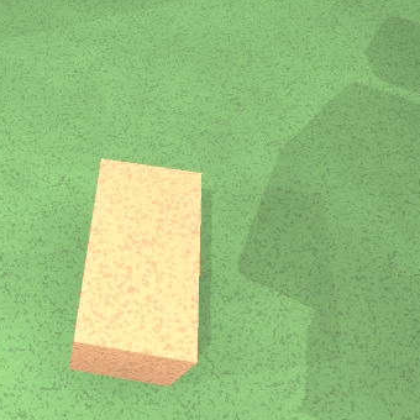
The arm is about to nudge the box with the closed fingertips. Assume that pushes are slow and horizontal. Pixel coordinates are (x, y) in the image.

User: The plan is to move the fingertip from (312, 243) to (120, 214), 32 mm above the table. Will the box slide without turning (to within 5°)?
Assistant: No.
